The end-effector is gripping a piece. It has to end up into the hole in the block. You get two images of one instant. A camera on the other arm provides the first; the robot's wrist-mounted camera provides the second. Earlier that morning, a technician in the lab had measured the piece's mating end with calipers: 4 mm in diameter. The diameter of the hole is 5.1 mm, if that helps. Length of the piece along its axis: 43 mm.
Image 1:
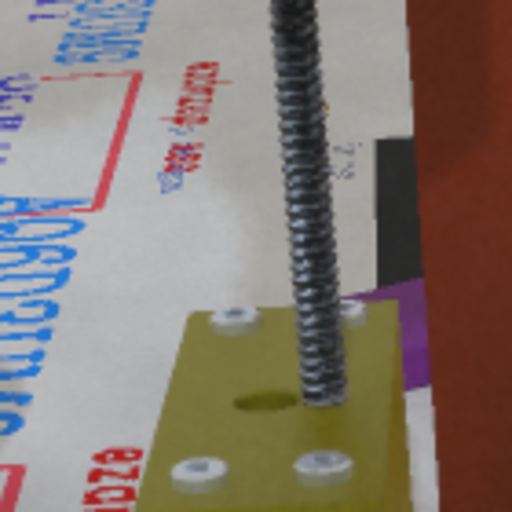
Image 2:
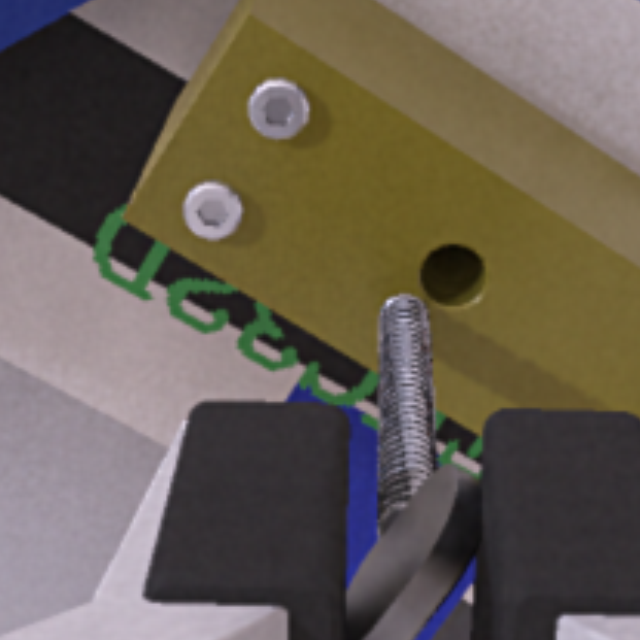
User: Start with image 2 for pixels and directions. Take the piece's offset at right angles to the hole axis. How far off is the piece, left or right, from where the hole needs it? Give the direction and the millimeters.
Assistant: 4.0 mm left
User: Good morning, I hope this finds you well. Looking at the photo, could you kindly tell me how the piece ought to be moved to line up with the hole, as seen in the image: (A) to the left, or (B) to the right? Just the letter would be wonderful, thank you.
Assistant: B
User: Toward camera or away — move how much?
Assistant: 3.0 mm toward the camera.
